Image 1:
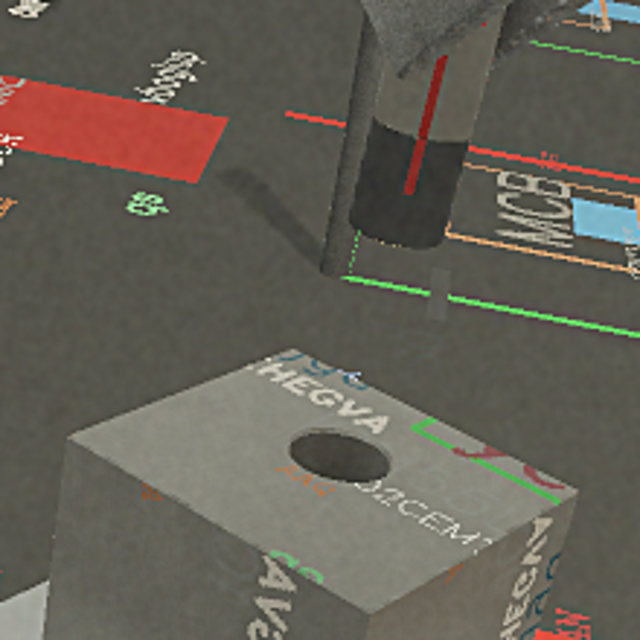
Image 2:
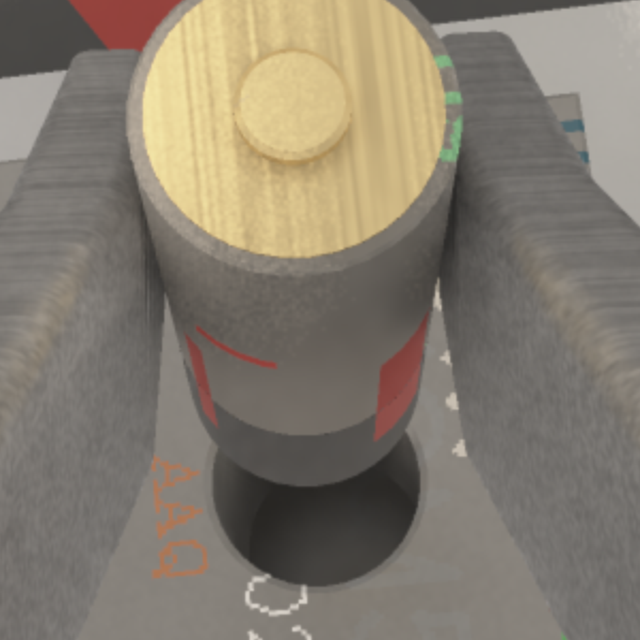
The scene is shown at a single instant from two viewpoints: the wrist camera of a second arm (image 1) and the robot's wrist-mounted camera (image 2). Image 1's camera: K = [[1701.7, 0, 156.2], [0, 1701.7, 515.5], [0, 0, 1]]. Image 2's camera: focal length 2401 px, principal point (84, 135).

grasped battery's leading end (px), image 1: (395, 231)
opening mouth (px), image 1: (340, 454)
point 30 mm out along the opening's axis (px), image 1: (378, 278)
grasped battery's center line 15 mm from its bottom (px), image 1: (420, 131)
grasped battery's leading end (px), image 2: (304, 373)
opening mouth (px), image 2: (314, 480)
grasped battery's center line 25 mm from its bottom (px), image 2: (300, 266)
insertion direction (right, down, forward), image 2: [0.15, 0.31, 0.94]
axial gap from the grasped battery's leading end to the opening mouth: 37 mm
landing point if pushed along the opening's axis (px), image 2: (335, 479)
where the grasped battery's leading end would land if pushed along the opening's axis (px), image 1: (346, 451)
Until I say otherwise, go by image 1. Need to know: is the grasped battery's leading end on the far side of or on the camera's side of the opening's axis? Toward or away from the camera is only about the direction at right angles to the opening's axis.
far side
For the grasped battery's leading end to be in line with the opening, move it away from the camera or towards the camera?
towards
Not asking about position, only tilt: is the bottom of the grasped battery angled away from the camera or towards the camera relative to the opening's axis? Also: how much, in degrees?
2.5° towards
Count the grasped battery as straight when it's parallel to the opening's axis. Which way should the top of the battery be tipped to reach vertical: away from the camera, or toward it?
toward
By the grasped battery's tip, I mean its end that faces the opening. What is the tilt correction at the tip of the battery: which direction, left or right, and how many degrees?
Right, 1.6°
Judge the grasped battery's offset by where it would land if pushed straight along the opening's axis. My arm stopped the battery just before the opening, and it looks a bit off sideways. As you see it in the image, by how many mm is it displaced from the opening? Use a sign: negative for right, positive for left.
-1 mm
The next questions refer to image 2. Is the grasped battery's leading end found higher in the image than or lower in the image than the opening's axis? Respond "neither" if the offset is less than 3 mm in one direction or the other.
neither
